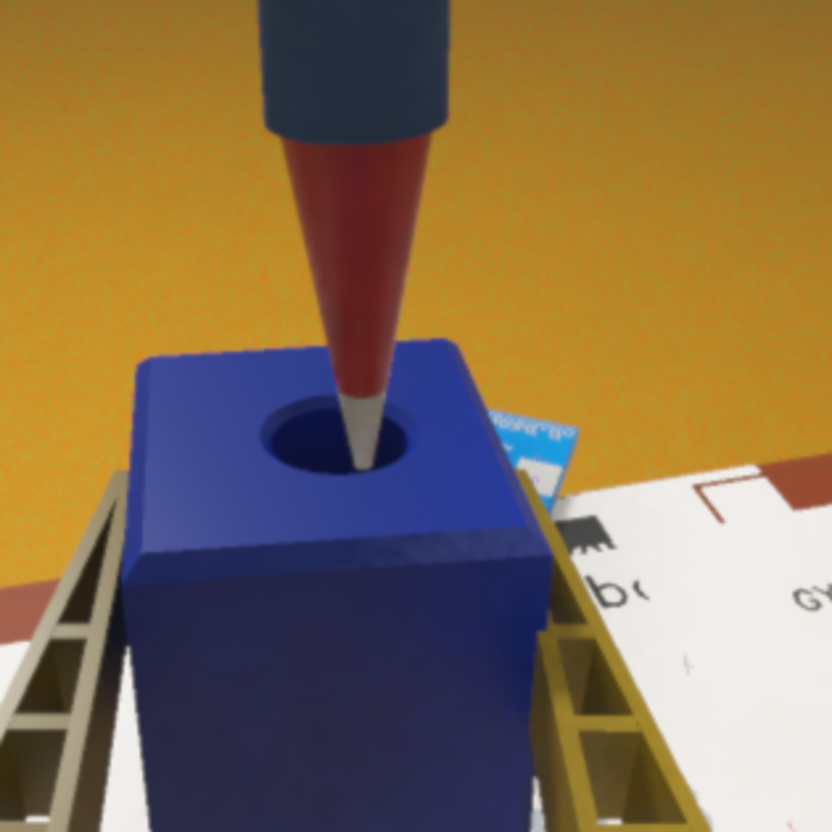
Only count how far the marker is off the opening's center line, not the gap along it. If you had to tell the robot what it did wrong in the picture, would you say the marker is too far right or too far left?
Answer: I'd say it's too far right.
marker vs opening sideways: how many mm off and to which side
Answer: 2.7 mm, right
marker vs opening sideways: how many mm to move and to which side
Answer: 2.7 mm, left
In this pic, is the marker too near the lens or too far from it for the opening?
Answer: Too near
